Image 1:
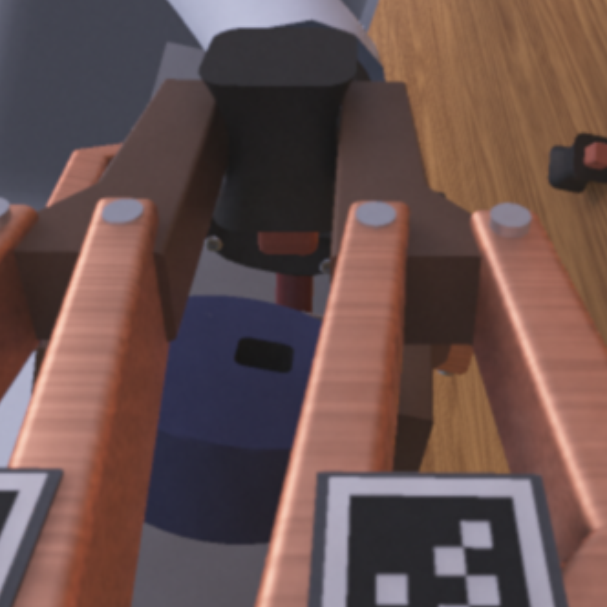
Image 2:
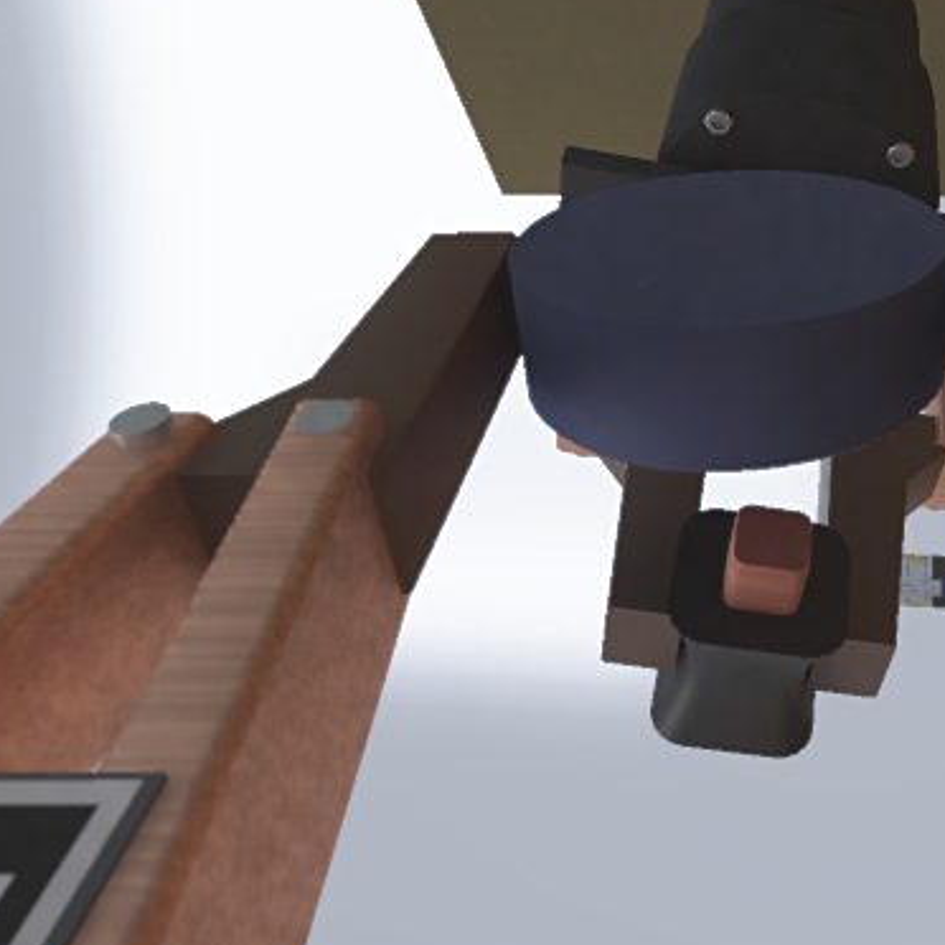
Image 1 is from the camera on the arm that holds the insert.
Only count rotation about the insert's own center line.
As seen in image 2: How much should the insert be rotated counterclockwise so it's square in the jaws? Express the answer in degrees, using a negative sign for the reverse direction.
0
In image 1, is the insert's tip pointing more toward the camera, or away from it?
Away
